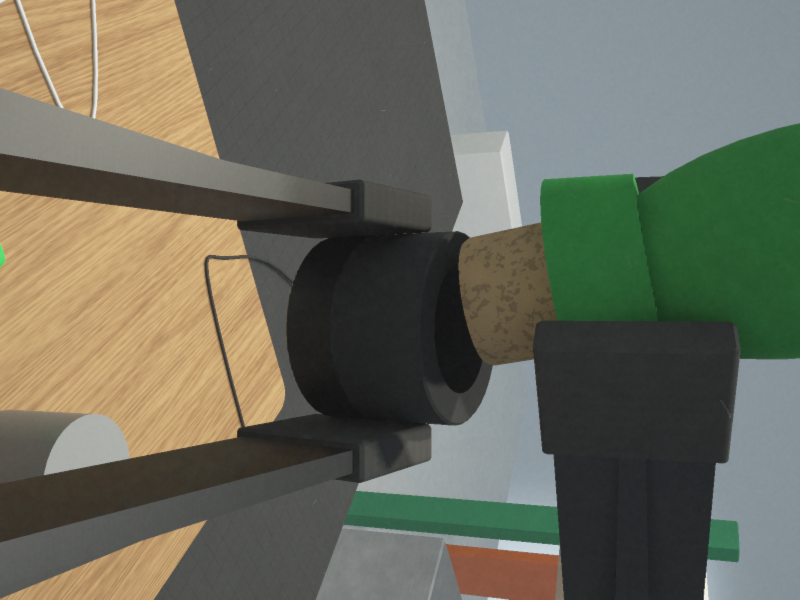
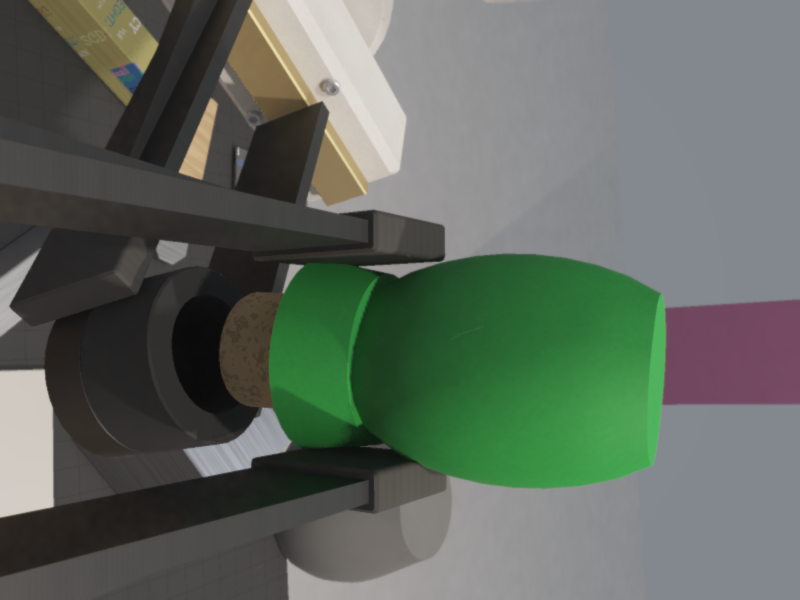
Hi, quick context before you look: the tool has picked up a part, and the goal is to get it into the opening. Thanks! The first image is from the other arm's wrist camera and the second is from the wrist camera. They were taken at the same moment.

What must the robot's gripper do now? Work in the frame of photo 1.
Swing the part's rear end 10 deg down in the image and 8 deg towards the camera, pivoting on its tip. Move the part 4.1 mm down in the image and 3.5 mm away from the camera. Then guide it straight in.
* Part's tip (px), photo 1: (478, 302)
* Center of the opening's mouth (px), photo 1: (462, 328)
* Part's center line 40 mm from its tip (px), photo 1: (752, 251)
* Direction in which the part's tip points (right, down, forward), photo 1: [-0.93, 0.18, 0.33]
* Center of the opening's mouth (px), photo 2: (213, 353)
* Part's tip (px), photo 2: (251, 348)
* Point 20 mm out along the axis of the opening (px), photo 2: (309, 334)
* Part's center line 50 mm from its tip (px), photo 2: (525, 369)
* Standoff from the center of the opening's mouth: 4.2 mm
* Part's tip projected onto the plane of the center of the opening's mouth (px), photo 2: (232, 352)
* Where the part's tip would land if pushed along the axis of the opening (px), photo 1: (453, 302)

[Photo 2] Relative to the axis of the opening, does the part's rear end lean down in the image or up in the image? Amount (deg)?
Down, 13 deg

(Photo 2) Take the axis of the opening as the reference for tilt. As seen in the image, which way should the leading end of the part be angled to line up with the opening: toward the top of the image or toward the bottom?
bottom
